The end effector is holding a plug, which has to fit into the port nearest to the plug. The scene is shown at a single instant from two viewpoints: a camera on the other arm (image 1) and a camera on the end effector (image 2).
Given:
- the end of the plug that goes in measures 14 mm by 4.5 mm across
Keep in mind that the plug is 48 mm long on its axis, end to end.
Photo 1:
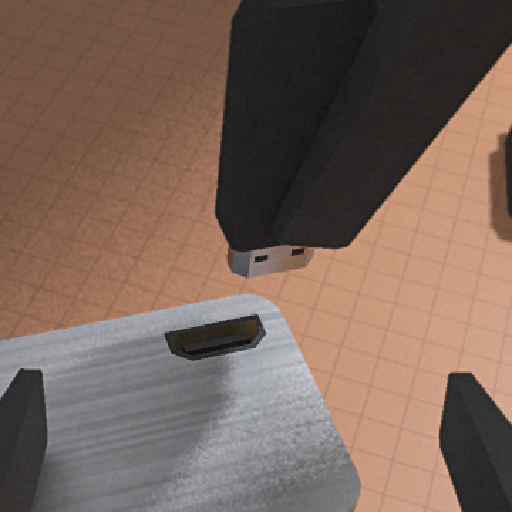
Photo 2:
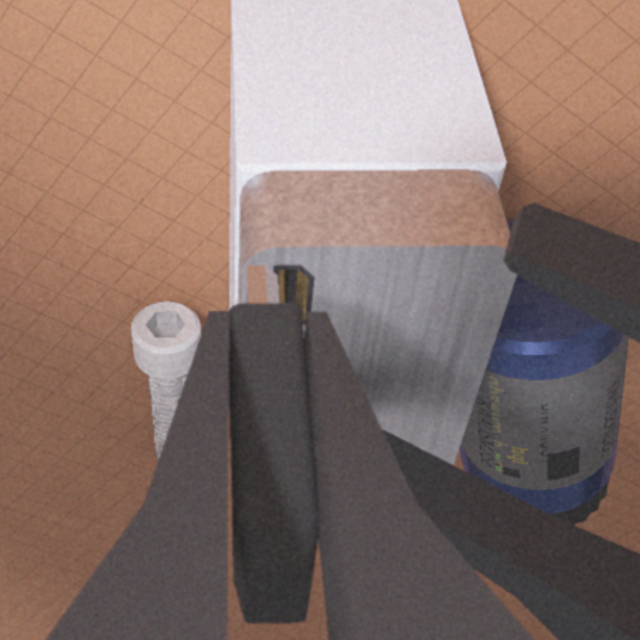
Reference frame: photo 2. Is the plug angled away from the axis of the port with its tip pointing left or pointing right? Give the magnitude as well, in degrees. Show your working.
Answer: Tip at (260, 296)
30 mm back along its center line: (270, 466)
If it were straight, that would be at (268, 466)
The difference has a component of 1.1 px right
At about 7.62 px/mm, that's 1.1 / 7.62 = 0.1 mm
Its tail end leans asin(0.1 / 30) = 0° that way
Answer: 0°

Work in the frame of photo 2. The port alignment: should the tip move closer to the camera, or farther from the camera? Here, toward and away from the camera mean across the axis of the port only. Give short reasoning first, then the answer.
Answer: Photo 2: tip at (260, 296), port at (292, 299)
Photo 1: tip at (271, 264), port at (217, 338)
Let g be the gap along the axis, d the offset away from photo 2's camera, and s the offset to the right in photo 2
s ≈ -4.9 mm
In photo 2 it looks -0.8 mm out along the axis: 0.74 g + 0.67 d + 0.01 s = -0.8
In photo 1 it looks 12.9 mm out along the axis: 0.65 g - 0.35 d - 0.68 s = 12.9
Solving: g = 8.9 mm, d = -10.9 mm
Answer: farther
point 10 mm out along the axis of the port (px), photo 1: (221, 297)
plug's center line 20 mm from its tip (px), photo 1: (287, 167)
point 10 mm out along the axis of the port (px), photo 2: (295, 346)
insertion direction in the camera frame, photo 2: [-0.02, -0.76, 0.65]
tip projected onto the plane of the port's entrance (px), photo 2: (258, 254)
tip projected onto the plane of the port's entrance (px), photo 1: (265, 301)
